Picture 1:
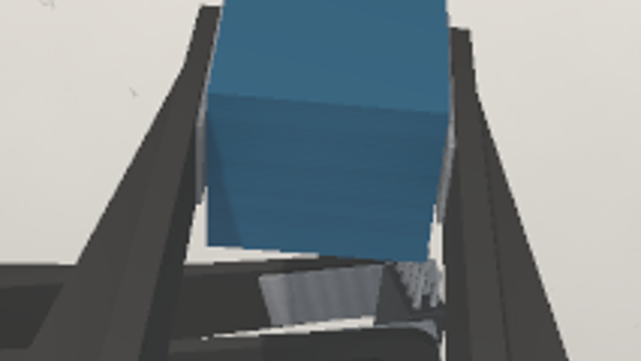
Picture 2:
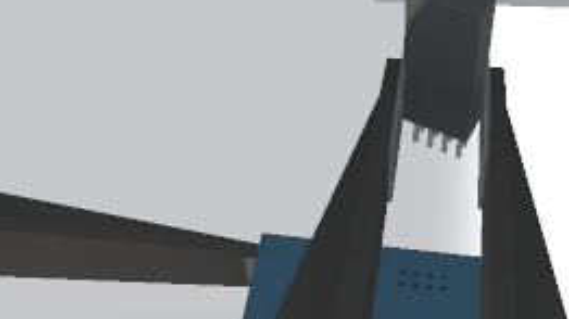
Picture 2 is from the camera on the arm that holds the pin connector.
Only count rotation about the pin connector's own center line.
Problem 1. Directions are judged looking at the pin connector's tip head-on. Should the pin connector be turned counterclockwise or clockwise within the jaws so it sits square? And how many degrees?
Clockwise, 20°
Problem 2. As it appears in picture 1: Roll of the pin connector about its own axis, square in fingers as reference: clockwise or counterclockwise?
Counterclockwise
